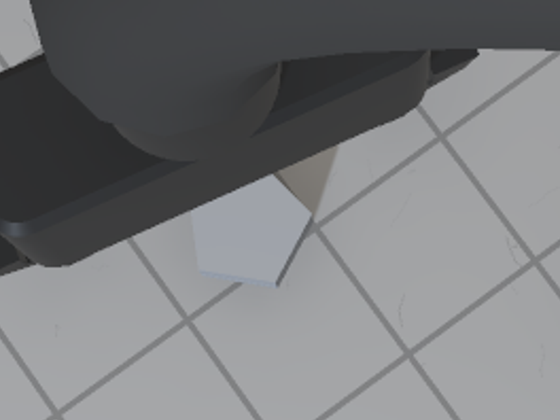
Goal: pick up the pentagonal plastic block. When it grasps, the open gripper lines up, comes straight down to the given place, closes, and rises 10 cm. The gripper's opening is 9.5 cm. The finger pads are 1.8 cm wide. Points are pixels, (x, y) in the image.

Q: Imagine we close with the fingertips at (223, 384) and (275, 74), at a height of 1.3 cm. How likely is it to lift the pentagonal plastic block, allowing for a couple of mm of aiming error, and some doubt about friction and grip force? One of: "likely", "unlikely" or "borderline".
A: borderline
